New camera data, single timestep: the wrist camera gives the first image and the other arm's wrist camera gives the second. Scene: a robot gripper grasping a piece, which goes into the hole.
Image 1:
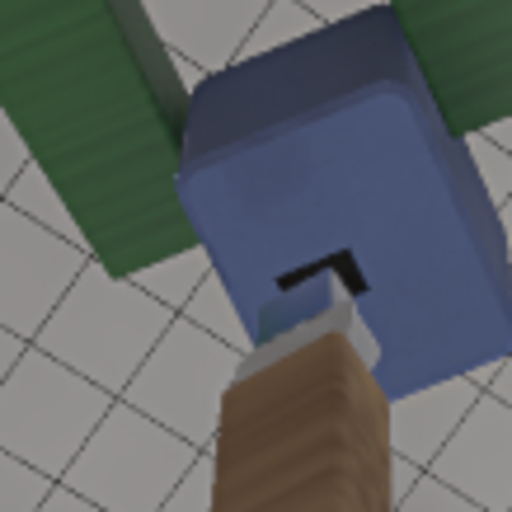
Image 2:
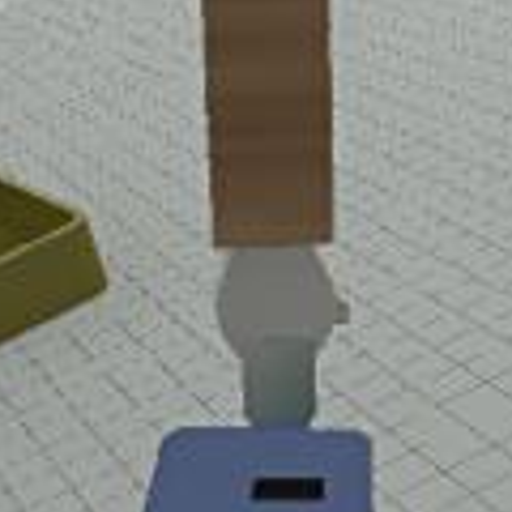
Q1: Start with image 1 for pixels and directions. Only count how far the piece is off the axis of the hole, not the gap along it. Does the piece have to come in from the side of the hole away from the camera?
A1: No
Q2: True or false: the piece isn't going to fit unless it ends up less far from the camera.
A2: False
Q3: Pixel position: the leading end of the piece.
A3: x=308, y=299
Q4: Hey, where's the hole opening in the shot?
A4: x=322, y=284
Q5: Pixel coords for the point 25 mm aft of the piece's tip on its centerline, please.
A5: x=303, y=466
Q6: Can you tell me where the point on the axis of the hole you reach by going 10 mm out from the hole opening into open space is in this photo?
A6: x=320, y=342
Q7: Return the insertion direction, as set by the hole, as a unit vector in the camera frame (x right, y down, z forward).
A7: [-0.02, -0.44, 0.90]
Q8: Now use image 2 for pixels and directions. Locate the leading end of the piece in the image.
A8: x=280, y=421
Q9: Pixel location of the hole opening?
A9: x=287, y=489
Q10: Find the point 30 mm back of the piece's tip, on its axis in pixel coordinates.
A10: x=266, y=48
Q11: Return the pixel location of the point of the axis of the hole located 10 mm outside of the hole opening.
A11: x=283, y=380
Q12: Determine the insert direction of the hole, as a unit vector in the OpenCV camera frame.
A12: [0.00, 0.94, 0.35]
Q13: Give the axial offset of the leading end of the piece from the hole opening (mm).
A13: 7.6 mm
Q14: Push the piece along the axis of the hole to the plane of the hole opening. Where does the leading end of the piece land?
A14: x=284, y=505
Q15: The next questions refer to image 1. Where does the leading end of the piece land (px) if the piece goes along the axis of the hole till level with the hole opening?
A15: x=310, y=256
